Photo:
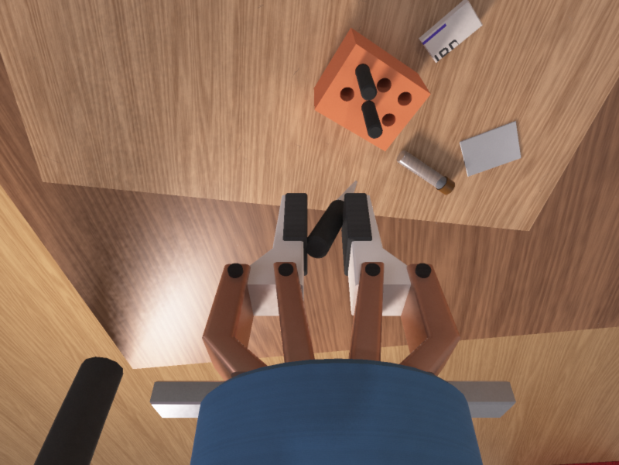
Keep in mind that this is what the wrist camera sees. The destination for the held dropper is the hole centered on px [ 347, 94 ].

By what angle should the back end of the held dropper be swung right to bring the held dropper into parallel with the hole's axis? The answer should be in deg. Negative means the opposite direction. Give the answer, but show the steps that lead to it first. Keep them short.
Leading end at [355, 181]
50 mm back along its center line: [329, 225]
If it were straight, that would be at [367, 252]
The difference has a component of 32.0 px left
At about 2.7 px/mm, that's 32.0 / 2.7 = 11.9 mm
Its back end leans asin(11.9 / 50) = 14° that way, so its leading end points right
Answer: +14
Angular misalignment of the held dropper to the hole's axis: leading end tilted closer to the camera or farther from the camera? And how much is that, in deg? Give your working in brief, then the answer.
Leading end at [355, 181]
50 mm back along its center line: [329, 225]
If it were straight, that would be at [367, 252]
The difference has a component of 27.6 px closer to the camera
At about 2.07 px/mm, that's 27.6 / 2.07 = 13.3 mm
Its back end leans asin(13.3 / 50) = 15° that way, so its leading end points farther from the camera
Answer: 15° farther
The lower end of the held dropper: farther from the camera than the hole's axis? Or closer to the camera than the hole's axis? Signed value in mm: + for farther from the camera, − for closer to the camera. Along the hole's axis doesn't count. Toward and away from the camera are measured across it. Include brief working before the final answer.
Leading end at [355, 181], hole at [347, 94]
Gap along the axis ≈ 80.5 mm
Pushed straight in, it lands at [344, 112]
Its miss has a component of 17.7 px farther from the camera
Scale that way ≈ 1.58 px/mm
Offset = 17.7 / 1.58 = 11.2 mm
Answer: +11.2
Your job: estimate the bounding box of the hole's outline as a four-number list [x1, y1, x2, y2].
[339, 87, 354, 101]
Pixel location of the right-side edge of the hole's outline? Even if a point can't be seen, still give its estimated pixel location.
[354, 92]
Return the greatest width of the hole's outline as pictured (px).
15
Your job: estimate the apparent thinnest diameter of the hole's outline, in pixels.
14
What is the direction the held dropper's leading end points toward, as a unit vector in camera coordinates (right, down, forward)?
[0.29, -0.42, 0.86]
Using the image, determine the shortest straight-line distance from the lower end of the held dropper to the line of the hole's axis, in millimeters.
11.7
